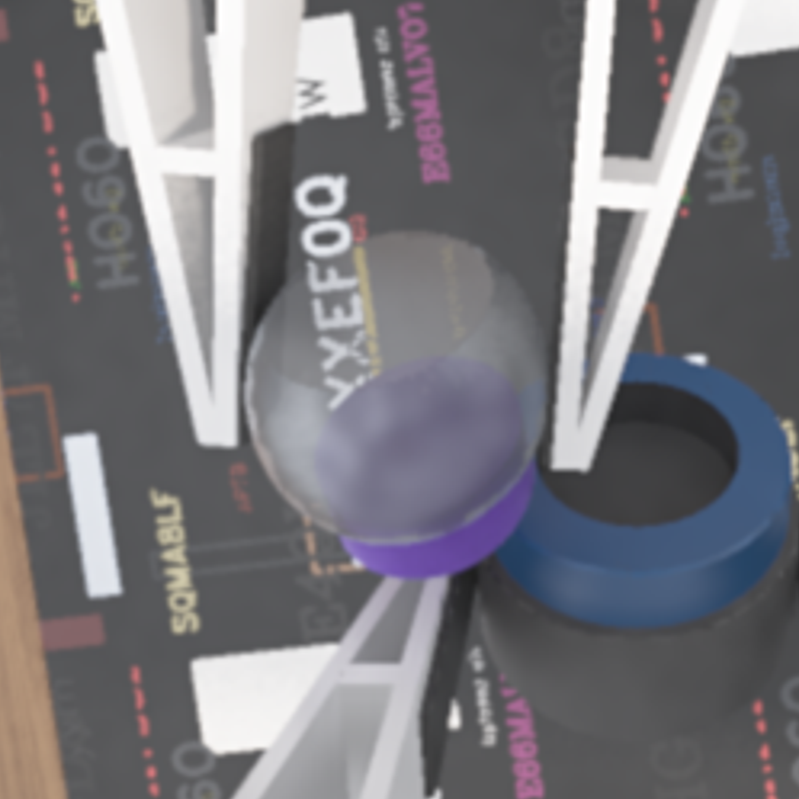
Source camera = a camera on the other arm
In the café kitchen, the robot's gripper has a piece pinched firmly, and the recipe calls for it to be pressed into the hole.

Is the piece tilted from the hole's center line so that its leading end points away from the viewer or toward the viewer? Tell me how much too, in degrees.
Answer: away, 7.1°
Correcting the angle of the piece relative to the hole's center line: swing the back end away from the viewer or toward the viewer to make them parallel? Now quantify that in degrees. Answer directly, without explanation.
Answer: away, 7.1°
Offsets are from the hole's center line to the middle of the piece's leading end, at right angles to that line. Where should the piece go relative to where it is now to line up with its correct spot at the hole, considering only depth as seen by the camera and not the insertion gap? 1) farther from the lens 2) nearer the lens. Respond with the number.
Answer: 1
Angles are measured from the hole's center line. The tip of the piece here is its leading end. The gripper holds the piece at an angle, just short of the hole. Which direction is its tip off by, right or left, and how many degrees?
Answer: Right, 6.8 degrees
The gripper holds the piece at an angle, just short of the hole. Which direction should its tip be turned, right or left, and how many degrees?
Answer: Left, 6.8 degrees
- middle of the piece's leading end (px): (438, 493)
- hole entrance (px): (637, 447)
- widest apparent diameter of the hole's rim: 205 px
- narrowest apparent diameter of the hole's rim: 145 px
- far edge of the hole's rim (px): (626, 381)
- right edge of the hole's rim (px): (737, 439)
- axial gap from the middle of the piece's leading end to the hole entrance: 3.4 mm
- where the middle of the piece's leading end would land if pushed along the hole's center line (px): (440, 517)
